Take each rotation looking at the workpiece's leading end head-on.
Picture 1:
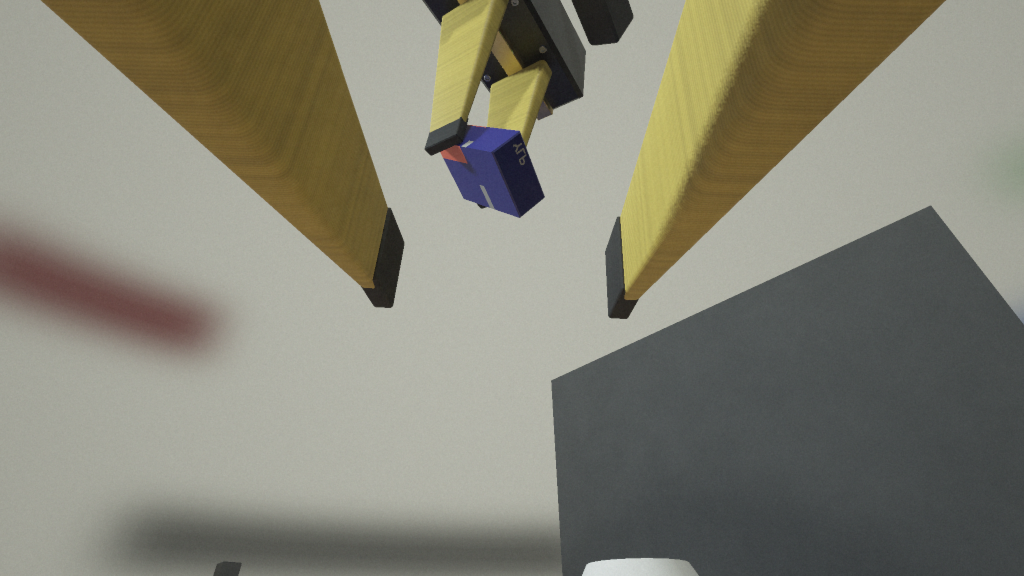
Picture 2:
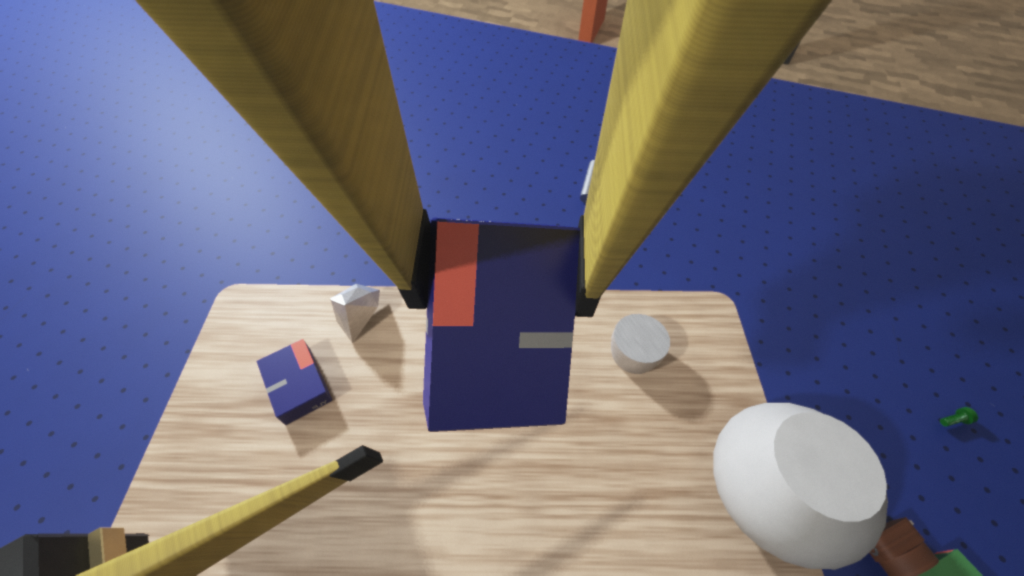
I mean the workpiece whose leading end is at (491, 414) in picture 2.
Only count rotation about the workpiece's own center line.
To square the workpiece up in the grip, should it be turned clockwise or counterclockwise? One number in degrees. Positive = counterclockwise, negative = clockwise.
17
